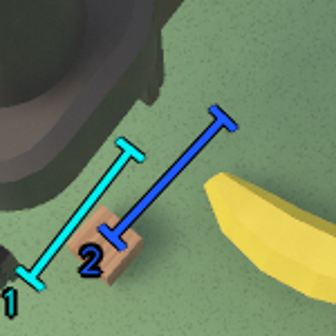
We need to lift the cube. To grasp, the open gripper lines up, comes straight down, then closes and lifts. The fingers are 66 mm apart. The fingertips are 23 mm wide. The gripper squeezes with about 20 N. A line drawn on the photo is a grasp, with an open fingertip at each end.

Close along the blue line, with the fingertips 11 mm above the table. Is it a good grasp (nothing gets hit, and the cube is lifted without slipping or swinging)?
No
